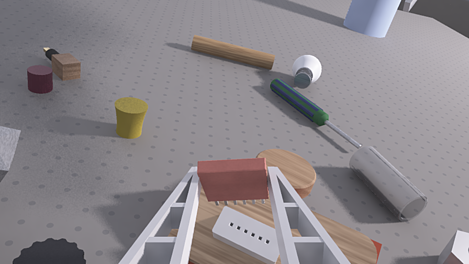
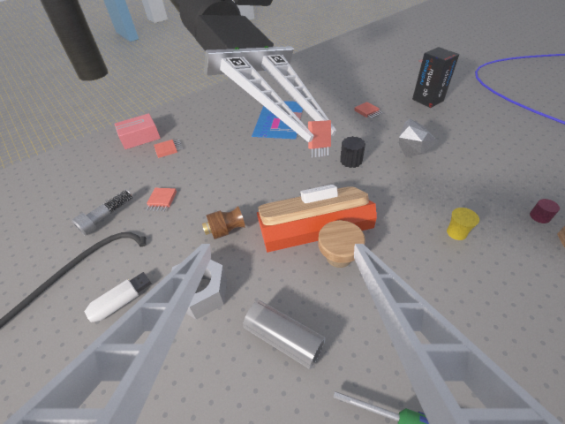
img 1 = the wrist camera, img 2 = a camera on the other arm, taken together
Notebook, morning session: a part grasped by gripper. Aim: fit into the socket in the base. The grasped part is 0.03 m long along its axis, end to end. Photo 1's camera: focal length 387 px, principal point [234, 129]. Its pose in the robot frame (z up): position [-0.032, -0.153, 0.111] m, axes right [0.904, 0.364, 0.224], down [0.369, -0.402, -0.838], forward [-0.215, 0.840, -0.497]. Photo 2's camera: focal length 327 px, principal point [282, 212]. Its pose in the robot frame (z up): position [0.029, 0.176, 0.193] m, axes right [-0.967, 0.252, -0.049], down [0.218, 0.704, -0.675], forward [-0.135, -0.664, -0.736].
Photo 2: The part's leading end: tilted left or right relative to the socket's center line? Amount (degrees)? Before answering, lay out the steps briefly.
Leading end at [320, 156]
20 mm back along its center line: [319, 132]
If it were straight, that would be at [317, 133]
The difference has a component of 2.9 px right
At about 1.18 px/mm, that's 2.9 / 1.18 = 2.5 mm
Its back end leans asin(2.5 / 20) = 7° that way, so its leading end points left
So: Left, 7 deg
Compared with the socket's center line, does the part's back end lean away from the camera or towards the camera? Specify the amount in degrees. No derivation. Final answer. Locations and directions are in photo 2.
Away, 1 deg
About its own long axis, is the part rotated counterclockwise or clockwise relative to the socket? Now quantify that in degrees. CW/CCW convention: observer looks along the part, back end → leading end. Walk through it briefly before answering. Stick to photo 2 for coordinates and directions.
Across its leading end, its midline runs from [312, 157] to [327, 155]
Matched to the socket, that would run from [309, 157] to [330, 155]
So it's rolled about 26° counterclockwise
So: Counterclockwise, 26 deg
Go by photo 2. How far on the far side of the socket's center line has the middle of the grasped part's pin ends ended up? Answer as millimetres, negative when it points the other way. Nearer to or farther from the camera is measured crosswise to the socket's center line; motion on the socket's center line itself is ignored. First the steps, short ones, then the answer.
Photo 2: leading end at [320, 156], socket at [318, 189]
Photo 1: leading end at [240, 203], socket at [249, 233]
Let g be the gap along the axis, d the offset away from photo 2's camera, and s the offset to the right in photo 2
s ≈ 5.3 mm
In photo 2 it looks 27.8 mm out along the axis: 0.97 g + 0.24 d = 27.8
In photo 1 it looks 10.4 mm out along the axis: 0.28 g - 0.8 d + 0.53 s = 10.4
Solving: g = 28.5 mm, d = 0.5 mm
So: 0.5
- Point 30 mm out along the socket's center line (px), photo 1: [251, 209]
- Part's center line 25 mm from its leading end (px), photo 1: [232, 172]
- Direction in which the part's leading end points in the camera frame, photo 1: [0.11, 0.57, 0.82]
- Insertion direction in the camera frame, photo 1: [0.00, 0.52, 0.86]
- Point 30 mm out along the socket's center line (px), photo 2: [313, 155]
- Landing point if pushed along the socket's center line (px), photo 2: [324, 188]
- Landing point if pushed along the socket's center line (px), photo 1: [239, 226]
